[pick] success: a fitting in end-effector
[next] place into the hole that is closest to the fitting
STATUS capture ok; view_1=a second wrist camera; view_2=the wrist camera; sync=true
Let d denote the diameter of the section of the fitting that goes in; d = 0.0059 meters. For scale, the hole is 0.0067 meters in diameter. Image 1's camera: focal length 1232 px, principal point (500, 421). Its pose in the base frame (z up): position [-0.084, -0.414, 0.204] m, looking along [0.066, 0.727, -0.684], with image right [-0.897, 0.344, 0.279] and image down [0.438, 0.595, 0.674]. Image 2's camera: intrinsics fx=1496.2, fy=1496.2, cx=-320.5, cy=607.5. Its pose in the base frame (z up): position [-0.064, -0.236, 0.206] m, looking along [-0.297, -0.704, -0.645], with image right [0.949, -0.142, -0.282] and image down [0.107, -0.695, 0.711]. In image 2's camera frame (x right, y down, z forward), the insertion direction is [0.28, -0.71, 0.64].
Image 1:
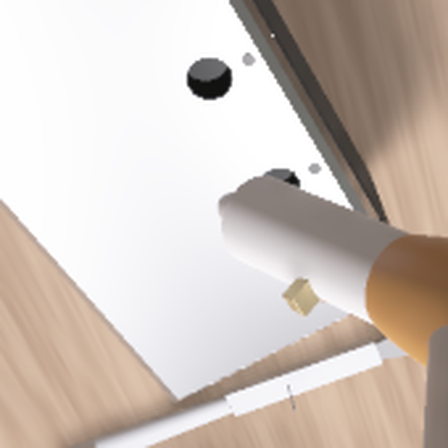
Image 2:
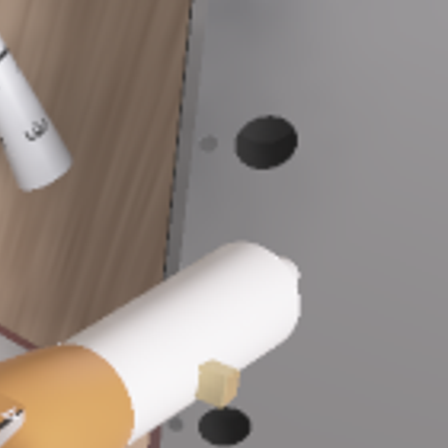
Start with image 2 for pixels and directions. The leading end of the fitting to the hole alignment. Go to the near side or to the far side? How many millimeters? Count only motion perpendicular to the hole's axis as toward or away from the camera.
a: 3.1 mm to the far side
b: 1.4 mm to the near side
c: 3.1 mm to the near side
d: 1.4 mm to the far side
d
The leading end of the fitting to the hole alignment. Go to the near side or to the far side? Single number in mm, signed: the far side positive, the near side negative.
1.4
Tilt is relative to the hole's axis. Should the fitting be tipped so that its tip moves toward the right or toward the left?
Its tip should move toward the left.
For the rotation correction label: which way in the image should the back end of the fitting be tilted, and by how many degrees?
Right, 32.3°
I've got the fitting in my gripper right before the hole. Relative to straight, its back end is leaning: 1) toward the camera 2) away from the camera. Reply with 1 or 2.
1
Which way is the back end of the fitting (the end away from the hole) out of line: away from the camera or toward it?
Toward it
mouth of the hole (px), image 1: (209, 79)
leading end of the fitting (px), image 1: (227, 205)
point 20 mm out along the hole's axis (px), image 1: (227, 152)
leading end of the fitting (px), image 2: (283, 273)
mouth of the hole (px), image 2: (266, 143)
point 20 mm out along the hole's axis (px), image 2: (260, 239)
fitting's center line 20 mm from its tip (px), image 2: (160, 352)
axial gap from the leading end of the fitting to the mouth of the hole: 28.5 mm
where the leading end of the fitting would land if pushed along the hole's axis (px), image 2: (289, 130)
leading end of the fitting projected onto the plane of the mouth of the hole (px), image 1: (201, 95)
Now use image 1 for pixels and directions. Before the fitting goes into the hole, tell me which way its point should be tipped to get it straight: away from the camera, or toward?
Toward
